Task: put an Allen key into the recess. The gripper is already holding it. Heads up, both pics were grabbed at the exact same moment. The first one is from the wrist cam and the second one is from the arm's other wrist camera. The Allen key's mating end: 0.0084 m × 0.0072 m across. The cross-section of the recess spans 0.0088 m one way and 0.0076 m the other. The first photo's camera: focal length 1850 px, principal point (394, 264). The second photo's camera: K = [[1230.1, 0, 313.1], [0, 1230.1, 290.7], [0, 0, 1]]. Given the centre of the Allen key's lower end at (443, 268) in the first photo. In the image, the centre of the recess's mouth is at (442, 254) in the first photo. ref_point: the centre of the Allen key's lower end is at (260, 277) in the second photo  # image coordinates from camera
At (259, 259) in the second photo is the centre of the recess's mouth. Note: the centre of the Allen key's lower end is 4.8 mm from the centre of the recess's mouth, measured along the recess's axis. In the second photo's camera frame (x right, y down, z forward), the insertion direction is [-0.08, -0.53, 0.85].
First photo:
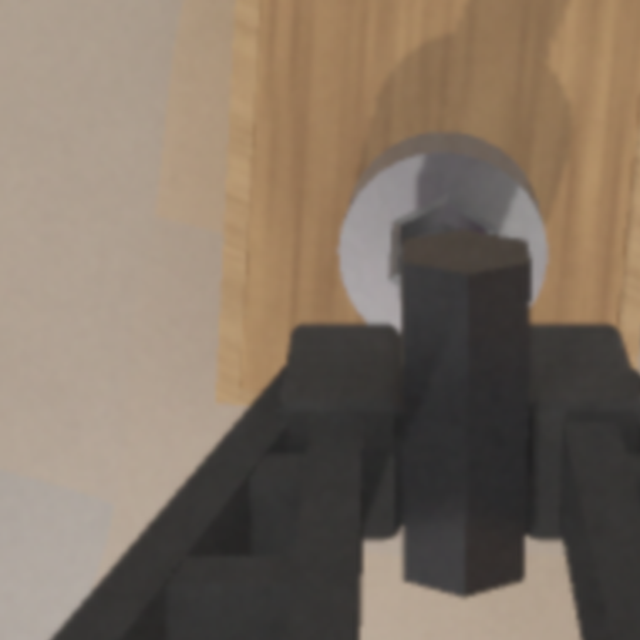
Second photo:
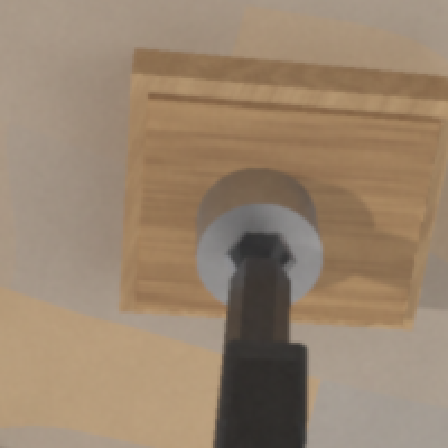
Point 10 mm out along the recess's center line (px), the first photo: (442, 282)
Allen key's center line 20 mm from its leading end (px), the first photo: (450, 353)
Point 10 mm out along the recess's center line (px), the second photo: (263, 297)
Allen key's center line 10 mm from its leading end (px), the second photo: (258, 319)
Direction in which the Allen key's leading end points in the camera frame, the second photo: [0.00, -0.55, 0.83]
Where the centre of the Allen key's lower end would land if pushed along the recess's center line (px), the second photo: (259, 259)
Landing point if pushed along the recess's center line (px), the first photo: (444, 255)
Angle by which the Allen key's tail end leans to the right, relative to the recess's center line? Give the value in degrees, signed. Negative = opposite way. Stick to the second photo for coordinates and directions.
-5
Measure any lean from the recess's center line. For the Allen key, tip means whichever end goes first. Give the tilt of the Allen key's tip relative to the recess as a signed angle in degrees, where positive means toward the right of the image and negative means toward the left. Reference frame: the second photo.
+5°
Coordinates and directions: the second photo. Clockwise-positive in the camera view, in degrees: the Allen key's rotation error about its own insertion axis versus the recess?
-4°
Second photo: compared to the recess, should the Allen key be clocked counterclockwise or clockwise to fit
clockwise
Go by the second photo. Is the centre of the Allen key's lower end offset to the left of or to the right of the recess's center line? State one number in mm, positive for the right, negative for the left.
-0.1
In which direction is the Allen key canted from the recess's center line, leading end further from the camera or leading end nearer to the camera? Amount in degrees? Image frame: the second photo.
1° nearer
